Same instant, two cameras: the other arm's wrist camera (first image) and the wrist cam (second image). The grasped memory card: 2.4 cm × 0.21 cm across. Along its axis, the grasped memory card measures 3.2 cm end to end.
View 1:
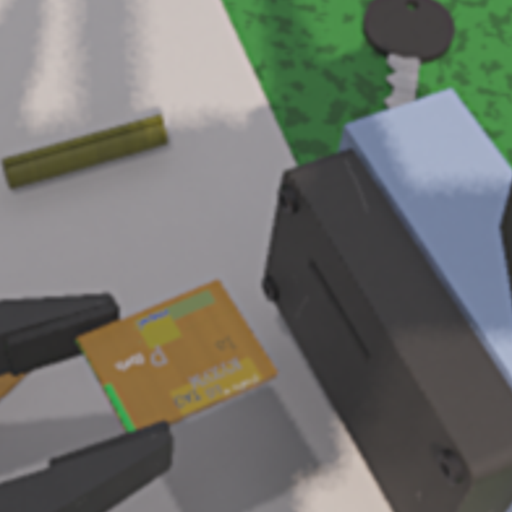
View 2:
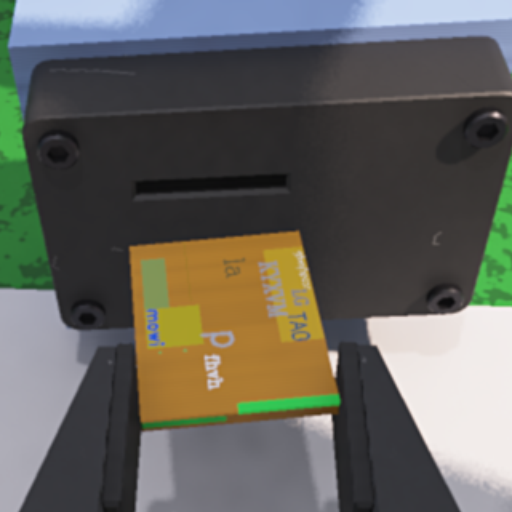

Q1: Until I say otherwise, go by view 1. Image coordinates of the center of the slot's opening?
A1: x=338, y=308

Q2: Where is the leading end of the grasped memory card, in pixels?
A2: x=247, y=326

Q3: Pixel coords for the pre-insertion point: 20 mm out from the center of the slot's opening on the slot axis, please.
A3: x=252, y=341

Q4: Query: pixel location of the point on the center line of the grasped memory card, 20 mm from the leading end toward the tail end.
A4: x=158, y=365

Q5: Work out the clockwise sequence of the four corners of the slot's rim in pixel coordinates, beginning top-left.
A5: x=311, y=259, x=368, y=354, x=365, y=360, x=309, y=266

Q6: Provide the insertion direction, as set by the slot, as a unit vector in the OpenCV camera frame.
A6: [0.92, -0.31, 0.24]

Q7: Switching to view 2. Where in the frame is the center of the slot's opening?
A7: x=210, y=187

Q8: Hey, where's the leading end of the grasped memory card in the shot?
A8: x=214, y=243

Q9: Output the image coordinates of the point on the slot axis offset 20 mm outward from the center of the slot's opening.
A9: x=215, y=272

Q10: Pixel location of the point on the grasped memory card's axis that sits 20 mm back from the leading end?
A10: x=229, y=345

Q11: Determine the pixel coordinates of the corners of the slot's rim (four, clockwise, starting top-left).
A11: x=134, y=184, x=287, y=176, x=286, y=190, x=136, y=197

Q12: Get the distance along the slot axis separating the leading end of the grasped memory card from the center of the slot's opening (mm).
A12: 21.7

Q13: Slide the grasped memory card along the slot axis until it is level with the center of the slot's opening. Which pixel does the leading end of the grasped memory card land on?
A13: x=209, y=150

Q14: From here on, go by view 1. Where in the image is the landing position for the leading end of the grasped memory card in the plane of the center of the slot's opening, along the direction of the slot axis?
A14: x=343, y=290

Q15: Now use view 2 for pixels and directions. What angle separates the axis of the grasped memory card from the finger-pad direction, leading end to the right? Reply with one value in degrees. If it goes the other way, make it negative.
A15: -6

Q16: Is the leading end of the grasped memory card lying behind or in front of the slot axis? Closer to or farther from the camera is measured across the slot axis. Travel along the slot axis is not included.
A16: In front

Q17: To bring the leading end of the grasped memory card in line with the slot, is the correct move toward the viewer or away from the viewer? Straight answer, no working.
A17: Away

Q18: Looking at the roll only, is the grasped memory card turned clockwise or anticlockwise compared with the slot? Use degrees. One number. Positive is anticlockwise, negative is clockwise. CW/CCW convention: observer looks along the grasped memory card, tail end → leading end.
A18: 0

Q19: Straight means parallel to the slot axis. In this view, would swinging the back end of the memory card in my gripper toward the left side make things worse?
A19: No

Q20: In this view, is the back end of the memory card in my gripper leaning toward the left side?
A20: No
